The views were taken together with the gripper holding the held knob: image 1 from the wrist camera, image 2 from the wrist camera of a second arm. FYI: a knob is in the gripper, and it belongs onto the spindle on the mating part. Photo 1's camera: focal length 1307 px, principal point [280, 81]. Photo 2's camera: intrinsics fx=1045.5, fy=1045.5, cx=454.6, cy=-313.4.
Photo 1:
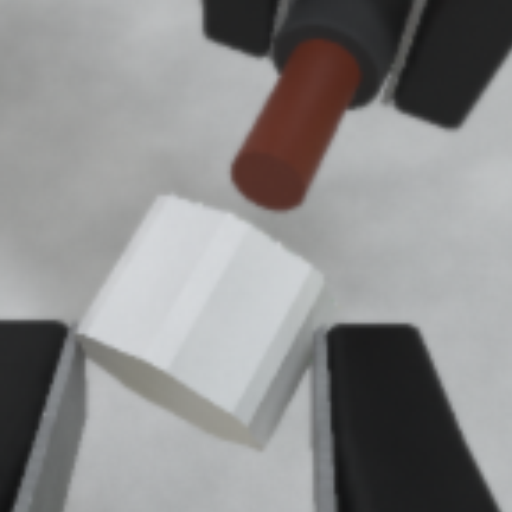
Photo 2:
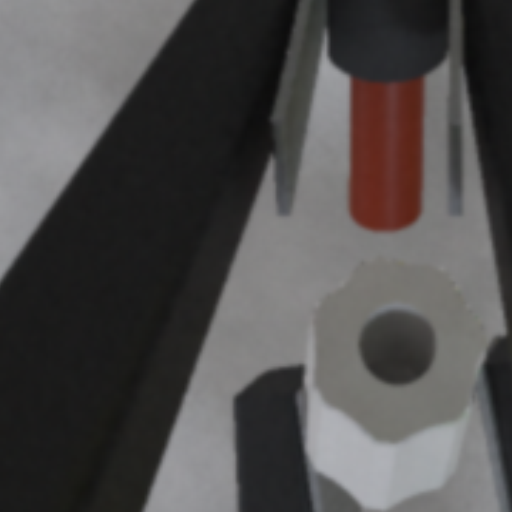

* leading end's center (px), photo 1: [244, 254]
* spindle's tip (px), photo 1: [267, 182]
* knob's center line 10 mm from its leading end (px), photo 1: [194, 341]
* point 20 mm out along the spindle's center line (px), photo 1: [197, 319]
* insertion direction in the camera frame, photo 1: [0.34, -0.63, 0.70]
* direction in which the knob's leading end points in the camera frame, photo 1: [0.47, -0.80, 0.38]
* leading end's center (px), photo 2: [397, 343]
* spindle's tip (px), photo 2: [385, 207]
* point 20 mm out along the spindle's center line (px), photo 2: [384, 352]
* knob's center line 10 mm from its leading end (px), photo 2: [390, 385]
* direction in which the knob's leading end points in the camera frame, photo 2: [0.12, -0.85, -0.51]
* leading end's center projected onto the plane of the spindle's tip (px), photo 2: [399, 236]
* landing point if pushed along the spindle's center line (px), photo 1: [292, 159]
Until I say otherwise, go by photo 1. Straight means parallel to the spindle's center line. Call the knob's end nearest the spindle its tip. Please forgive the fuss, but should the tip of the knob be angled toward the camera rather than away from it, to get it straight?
No
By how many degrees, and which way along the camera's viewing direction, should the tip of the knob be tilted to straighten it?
22° away from the camera
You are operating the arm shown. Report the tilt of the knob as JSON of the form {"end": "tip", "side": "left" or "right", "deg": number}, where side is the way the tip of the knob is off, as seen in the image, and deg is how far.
{"end": "tip", "side": "right", "deg": 3}
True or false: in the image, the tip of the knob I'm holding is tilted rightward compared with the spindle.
True
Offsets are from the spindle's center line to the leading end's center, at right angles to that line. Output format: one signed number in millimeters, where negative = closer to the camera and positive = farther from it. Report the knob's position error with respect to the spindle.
-5.2
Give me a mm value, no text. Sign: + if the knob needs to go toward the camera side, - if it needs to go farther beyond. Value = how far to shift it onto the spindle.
-5.2
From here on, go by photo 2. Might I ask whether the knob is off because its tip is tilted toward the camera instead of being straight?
Yes
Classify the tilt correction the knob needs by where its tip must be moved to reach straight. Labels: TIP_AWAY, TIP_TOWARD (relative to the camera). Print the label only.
TIP_AWAY
